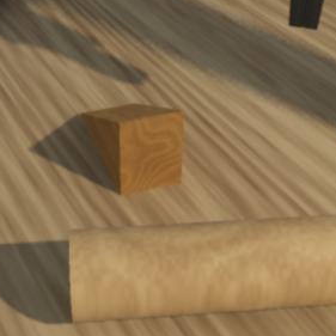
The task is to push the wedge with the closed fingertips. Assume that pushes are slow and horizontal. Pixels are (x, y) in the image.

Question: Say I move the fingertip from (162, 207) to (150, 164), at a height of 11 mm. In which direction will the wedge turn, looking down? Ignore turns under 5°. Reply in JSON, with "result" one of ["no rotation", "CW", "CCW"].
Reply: {"result": "no rotation"}
